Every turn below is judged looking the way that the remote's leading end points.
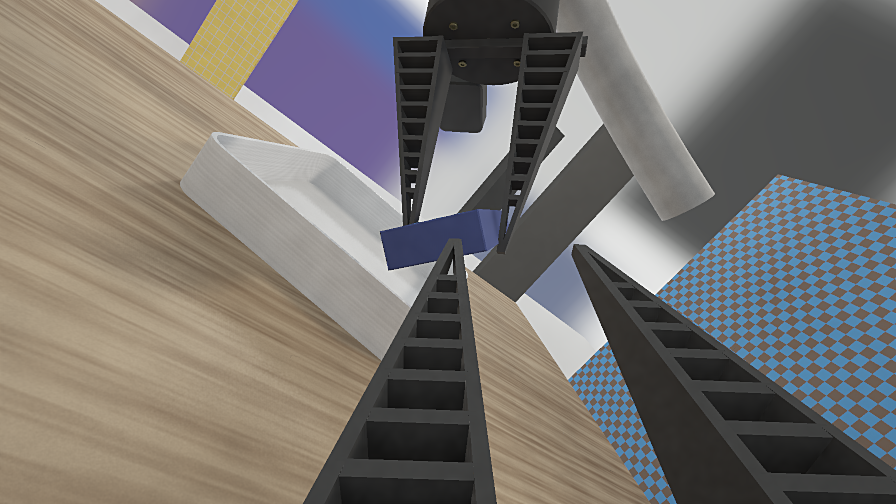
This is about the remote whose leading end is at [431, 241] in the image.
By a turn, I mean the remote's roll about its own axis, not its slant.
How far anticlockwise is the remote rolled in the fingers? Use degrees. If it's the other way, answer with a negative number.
-17
